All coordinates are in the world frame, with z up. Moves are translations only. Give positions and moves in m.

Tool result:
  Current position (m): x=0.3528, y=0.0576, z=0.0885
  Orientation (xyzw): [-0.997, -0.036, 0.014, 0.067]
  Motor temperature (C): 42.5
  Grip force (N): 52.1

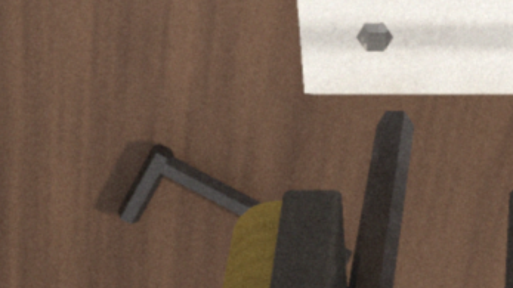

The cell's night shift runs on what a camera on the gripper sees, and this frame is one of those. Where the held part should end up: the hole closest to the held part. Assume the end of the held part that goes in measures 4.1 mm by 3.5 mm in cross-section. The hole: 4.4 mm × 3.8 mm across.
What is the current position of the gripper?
x=0.3528, y=0.0576, z=0.0885
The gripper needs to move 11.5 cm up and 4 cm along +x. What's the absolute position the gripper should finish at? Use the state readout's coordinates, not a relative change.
x=0.3928, y=0.0576, z=0.2035
